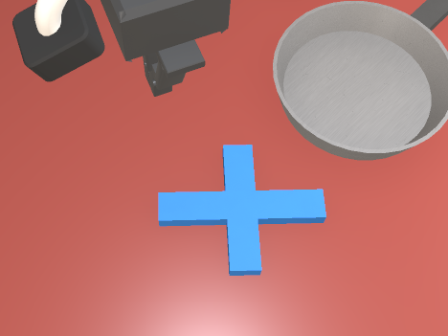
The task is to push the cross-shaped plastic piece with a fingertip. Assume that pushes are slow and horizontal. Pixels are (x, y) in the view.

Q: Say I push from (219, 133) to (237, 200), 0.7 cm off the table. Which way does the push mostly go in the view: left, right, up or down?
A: down

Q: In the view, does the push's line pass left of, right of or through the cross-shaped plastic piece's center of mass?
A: Through it

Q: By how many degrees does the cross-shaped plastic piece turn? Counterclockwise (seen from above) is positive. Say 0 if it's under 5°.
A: 0
